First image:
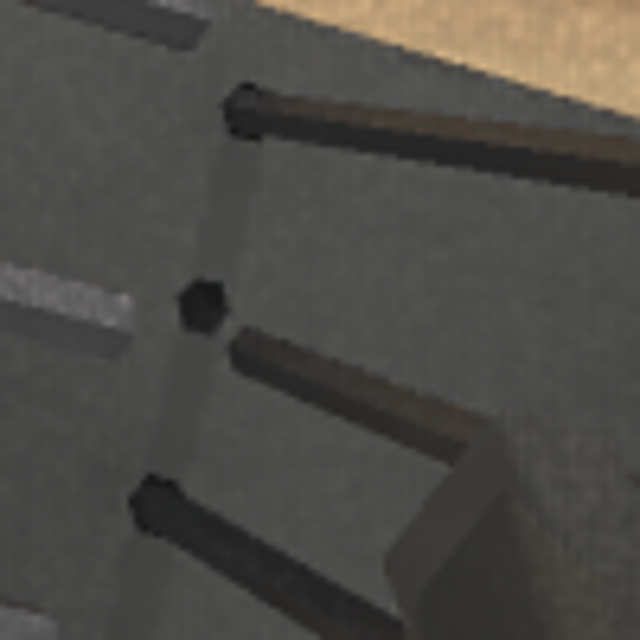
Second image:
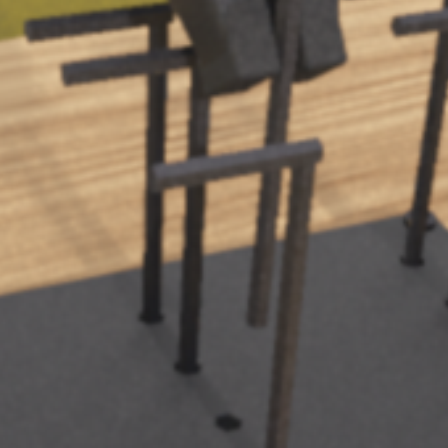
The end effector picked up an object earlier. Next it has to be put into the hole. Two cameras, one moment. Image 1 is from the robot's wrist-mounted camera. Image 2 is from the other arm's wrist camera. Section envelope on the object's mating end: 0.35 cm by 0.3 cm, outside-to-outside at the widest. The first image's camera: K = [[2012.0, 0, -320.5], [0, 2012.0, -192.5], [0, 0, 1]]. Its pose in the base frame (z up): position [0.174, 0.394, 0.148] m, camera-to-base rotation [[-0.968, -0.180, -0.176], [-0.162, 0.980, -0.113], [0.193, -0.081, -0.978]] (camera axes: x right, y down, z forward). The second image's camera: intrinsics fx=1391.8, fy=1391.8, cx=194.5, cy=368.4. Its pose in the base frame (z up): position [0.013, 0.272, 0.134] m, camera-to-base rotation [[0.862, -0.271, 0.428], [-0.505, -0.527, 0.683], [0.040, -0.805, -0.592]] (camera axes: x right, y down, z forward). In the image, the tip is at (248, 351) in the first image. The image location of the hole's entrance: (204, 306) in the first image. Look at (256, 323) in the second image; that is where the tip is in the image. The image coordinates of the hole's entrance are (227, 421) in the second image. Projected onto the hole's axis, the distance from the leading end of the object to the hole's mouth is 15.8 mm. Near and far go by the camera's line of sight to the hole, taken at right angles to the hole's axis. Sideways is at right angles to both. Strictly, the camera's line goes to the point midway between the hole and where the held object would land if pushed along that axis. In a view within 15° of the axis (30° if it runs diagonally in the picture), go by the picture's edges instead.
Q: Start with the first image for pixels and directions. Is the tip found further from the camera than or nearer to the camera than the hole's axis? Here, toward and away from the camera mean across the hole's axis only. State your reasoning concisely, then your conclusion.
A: The first image: tip at (248, 351), hole at (204, 306)
The second image: tip at (256, 323), hole at (227, 421)
Let g be the gap along the axis, d the offset away from the first image's camera, and s the offset downward in the first image
s ≈ 1.8 mm
In the first image it looks 3.5 mm out along the axis: 0.45 g + 0.89 d - 0.01 s = 3.5
In the second image it looks 14.4 mm out along the axis: 0.78 g - 0.24 d + 0.57 s = 14.4
Solving: g = 15.9 mm, d = -4.1 mm
Answer: nearer
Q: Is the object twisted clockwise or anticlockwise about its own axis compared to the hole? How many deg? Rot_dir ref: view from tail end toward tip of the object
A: Hard to tell from this view: somewhere between 20° clockwise and 12° anticlockwise. A closer look or another angle would help.
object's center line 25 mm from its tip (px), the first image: (455, 435)
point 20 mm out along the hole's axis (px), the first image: (343, 356)
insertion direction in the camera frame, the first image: [-0.19, 0.08, 0.98]
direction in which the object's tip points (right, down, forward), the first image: [-0.17, 0.08, 0.98]
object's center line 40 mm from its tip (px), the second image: (283, 61)
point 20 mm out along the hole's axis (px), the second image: (235, 310)
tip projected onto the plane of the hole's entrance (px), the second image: (249, 410)
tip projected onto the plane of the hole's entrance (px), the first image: (148, 311)
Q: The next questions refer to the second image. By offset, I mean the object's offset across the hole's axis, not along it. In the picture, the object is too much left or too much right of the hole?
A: Too much right
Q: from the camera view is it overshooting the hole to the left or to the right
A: to the right
